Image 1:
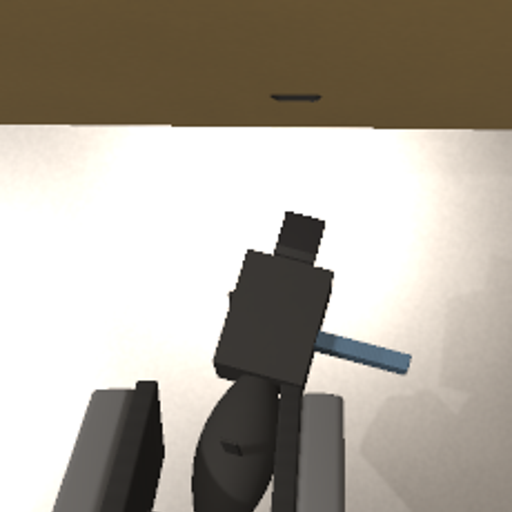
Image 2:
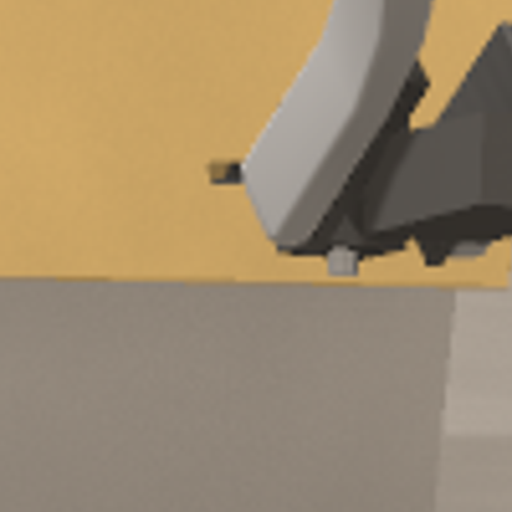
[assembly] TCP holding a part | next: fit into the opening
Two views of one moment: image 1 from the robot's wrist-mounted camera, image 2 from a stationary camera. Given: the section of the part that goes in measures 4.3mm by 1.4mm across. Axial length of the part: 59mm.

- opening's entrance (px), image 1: [296, 98]
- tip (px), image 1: [306, 217]
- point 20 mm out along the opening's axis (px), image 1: [291, 299]
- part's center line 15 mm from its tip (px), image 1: [266, 355]
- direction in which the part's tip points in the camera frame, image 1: [0.26, -0.93, 0.26]
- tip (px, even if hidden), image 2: [298, 225]
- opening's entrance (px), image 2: [229, 172]
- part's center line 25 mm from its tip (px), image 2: [394, 200]
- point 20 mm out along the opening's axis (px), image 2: [344, 197]
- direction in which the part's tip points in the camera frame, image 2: [-0.31, -0.05, 0.95]
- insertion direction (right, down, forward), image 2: [-0.51, -0.25, 0.82]
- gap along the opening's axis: 0.0112 m
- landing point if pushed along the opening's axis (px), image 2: [234, 211]
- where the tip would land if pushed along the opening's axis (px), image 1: [309, 109]
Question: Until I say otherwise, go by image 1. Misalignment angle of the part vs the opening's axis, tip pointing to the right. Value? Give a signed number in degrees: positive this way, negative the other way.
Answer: 14
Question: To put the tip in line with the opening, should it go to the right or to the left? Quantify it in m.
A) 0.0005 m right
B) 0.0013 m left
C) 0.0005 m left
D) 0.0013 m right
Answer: B
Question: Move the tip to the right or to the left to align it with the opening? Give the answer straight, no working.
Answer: left
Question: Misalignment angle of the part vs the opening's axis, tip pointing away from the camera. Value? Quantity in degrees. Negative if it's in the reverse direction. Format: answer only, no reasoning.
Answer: 11
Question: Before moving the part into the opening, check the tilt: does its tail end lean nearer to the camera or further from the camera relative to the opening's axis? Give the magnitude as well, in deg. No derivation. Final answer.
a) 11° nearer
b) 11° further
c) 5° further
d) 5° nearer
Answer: a
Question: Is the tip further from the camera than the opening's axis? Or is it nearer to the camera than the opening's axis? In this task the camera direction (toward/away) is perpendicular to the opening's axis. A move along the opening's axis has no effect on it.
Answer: further
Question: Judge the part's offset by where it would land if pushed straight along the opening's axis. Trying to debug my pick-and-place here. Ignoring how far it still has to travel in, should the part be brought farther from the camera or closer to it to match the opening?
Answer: Closer
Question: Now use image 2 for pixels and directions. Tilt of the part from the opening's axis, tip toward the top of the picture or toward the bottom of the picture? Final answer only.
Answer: down
